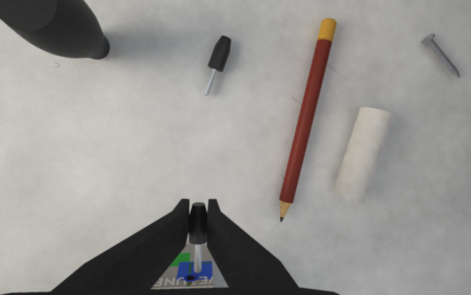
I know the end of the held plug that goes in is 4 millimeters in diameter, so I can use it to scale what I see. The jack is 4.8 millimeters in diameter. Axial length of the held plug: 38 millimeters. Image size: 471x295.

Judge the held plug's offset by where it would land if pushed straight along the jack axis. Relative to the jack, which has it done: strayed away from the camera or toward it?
away

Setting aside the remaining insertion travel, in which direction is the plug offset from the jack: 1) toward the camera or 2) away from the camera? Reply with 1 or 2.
2

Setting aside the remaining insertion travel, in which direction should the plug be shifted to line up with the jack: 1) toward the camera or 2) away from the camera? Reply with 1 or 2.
1

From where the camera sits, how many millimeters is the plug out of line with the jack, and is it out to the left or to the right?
4 mm, to the right

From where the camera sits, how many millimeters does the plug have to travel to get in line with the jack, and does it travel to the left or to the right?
4 mm, to the left

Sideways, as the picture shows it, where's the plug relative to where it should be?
Too far right
